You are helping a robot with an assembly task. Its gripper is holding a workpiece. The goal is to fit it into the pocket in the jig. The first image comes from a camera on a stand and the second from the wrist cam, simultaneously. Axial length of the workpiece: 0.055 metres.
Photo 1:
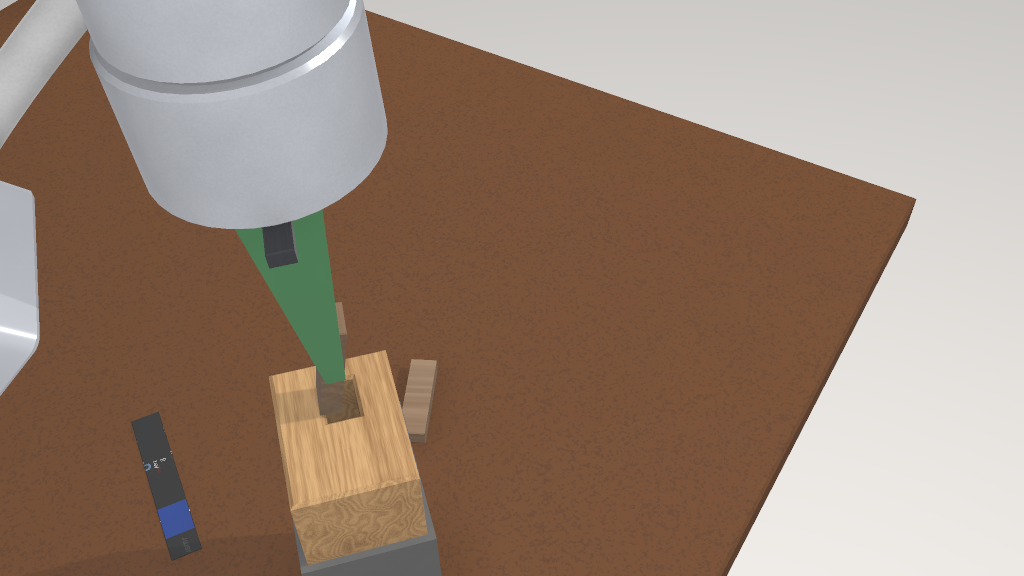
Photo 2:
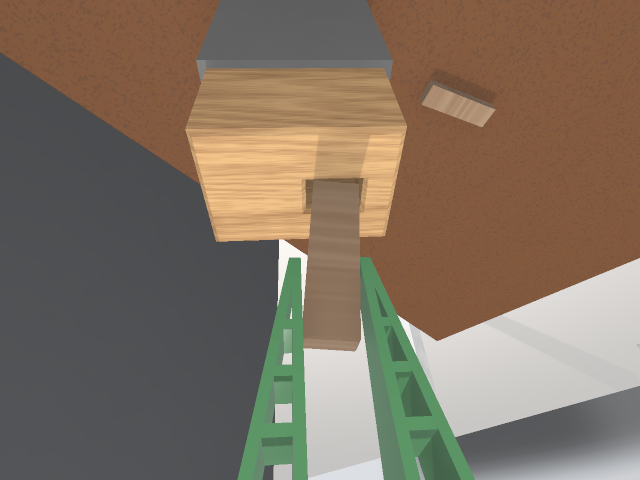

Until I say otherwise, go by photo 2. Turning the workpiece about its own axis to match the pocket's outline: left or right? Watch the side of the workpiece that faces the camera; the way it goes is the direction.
left
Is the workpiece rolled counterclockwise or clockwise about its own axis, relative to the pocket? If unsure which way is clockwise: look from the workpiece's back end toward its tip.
clockwise
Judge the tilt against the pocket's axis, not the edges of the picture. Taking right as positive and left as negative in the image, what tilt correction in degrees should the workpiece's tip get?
-7.0°
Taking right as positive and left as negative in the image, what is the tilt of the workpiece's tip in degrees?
7.0°
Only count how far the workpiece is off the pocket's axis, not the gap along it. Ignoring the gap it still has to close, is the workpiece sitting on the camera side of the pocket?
Yes
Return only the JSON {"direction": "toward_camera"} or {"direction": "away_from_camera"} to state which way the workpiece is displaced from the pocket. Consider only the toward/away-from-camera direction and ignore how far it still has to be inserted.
{"direction": "toward_camera"}
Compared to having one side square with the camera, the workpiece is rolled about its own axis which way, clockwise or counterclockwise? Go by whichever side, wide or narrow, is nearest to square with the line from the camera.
clockwise
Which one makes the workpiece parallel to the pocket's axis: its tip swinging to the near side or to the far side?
far side
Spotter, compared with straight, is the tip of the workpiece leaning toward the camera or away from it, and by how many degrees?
Toward the camera, 7.8°
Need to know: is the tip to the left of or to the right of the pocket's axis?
right
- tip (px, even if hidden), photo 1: [328, 399]
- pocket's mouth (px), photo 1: [339, 399]
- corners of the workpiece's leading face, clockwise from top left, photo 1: [317, 385], [336, 383], [340, 412], [321, 414]
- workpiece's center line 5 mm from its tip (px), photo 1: [329, 392]
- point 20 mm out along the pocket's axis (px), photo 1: [332, 369]
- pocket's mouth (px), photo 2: [334, 196]
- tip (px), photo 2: [335, 189]
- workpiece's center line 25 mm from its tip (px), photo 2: [333, 250]
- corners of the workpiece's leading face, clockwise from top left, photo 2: [315, 180], [357, 183], [354, 198], [313, 195]
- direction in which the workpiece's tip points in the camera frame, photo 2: [0.04, -0.82, 0.57]
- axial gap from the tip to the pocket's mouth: 1.5 mm
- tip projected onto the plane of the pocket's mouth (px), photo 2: [334, 187]
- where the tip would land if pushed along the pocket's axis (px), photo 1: [329, 401]
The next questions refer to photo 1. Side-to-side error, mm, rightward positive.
-4.4 mm
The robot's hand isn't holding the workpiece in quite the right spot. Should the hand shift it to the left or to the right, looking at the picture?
It should shift it to the right.
